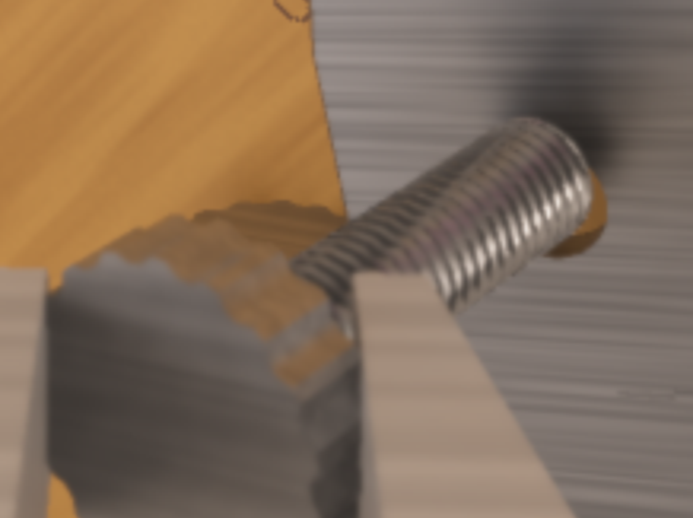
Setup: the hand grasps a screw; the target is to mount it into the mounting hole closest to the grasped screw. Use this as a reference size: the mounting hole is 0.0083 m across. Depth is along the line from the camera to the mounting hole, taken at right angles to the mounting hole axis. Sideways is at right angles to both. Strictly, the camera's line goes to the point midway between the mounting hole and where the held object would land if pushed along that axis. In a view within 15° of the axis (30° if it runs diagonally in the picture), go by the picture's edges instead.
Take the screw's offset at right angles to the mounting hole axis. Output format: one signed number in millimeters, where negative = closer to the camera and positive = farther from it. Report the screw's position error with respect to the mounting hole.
-2.8
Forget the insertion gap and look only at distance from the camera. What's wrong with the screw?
Too close to the camera.
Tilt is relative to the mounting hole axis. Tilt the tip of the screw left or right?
Left
